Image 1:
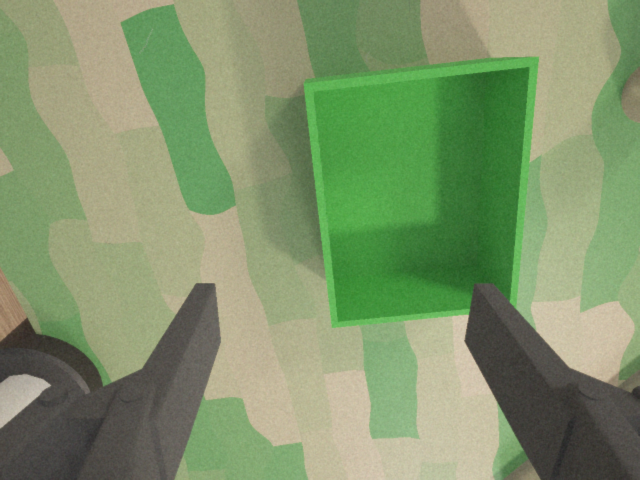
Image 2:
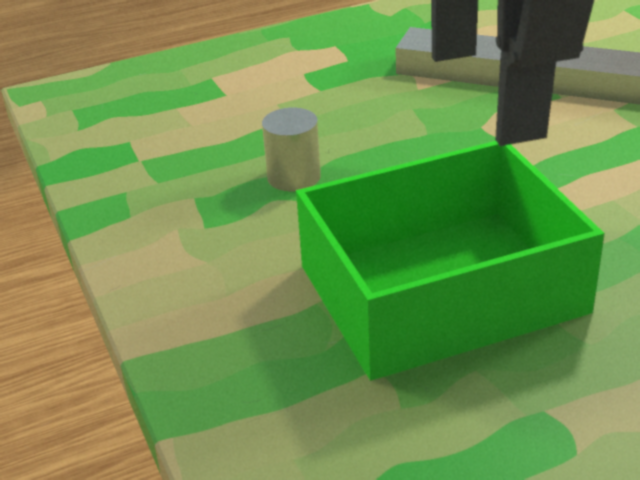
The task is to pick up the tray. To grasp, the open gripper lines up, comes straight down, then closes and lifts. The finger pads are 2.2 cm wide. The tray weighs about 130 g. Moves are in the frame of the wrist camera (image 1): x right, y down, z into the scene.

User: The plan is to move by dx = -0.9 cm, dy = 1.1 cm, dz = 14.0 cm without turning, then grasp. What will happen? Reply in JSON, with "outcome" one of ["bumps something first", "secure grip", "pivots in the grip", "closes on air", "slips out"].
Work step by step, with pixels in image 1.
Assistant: Open fingertips: (257, 293) and (379, 293)
Their height above the table: 2.9 cm
Way in: a finger hits the tray at (385, 322).
Answer: {"outcome": "bumps something first"}
